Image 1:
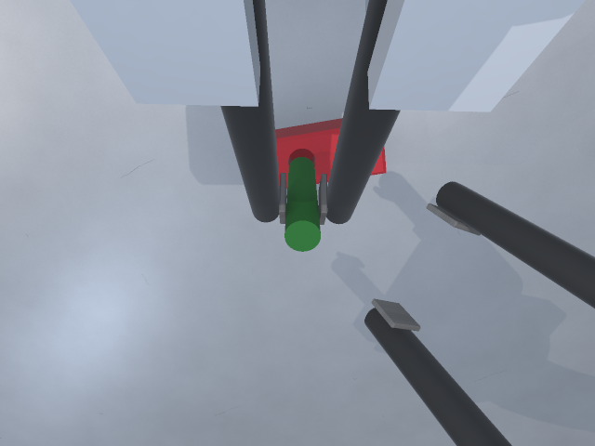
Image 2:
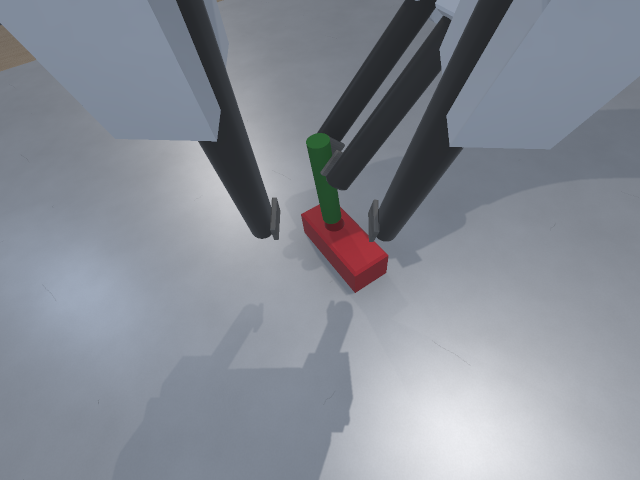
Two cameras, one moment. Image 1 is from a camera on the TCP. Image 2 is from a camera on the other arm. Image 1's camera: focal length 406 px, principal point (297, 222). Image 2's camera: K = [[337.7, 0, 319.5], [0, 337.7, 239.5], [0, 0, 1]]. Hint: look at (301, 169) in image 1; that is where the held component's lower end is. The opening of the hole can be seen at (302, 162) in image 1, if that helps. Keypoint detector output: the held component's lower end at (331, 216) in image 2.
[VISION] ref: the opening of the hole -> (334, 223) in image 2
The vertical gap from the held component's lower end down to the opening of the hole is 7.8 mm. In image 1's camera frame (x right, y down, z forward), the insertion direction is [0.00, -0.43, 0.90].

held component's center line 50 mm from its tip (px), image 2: (321, 158)

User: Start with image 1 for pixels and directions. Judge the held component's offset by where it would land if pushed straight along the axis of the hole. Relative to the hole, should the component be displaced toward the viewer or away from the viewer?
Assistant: Toward the viewer

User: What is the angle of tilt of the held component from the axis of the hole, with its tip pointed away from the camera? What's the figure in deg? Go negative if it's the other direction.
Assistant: -4

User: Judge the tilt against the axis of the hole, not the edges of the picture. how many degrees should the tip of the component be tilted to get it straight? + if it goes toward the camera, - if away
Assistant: -4°
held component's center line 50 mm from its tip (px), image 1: (302, 220)
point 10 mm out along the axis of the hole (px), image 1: (302, 168)
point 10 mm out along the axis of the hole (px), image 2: (333, 213)
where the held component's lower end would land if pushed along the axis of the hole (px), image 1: (301, 164)
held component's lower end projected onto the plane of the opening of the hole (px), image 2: (332, 224)

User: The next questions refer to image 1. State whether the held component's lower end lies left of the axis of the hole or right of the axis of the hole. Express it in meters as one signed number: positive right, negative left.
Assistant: -0.0003
